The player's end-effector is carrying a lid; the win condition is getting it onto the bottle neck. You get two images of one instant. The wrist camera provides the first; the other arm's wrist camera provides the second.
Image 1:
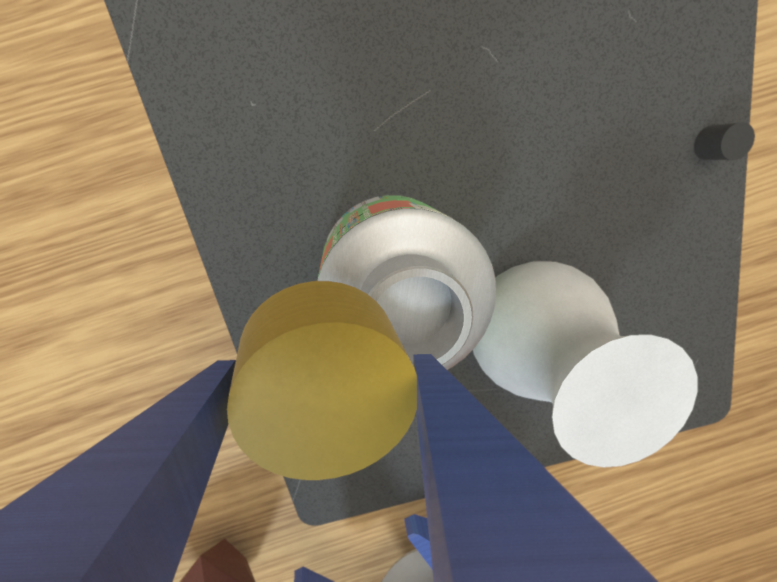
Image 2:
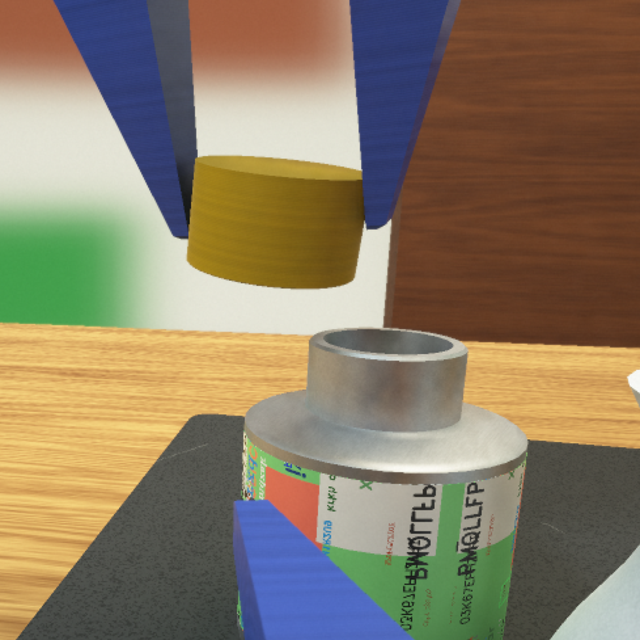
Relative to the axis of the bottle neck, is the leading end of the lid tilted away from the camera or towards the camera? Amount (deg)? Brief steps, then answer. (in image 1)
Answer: Leading end at [320, 351]
20 mm back along its center line: [325, 389]
If it were straight, that would be at [316, 384]
The difference has a component of 6.5 px away from the camera
At about 3.26 px/mm, that's 6.5 / 3.26 = 2.0 mm
Its tail end leans asin(2.0 / 20) = 6° that way, so its leading end points towards the camera
=> Towards, 6°

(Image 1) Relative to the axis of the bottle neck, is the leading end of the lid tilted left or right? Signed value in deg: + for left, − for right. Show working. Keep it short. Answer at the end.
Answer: Leading end at [320, 351]
20 mm back along its center line: [325, 389]
If it were straight, that would be at [316, 384]
The difference has a component of 8.0 px right
At about 3.73 px/mm, that's 8.0 / 3.73 = 2.1 mm
Its tail end leans asin(2.1 / 20) = 6° that way, so its leading end points left
=> 6

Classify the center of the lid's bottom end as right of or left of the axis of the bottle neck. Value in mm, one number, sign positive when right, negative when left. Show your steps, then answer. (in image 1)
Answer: Leading end at [320, 351], bottle neck at [417, 322]
Gap along the axis ≈ 18.6 mm
Pushed straight on, it lands at [322, 328]
Its miss has a component of 94.7 px left
Scale that way ≈ 2.76 px/mm
Offset = 94.7 / 2.76 = 34.3 mm
=> -34.3
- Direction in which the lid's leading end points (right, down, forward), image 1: [-0.23, -0.38, 0.90]
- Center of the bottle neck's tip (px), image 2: [386, 340]
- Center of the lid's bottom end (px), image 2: [269, 266]
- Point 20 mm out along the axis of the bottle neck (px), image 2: [392, 267]
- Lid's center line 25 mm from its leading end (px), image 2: [281, 177]
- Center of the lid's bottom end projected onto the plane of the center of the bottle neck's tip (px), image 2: [267, 330]
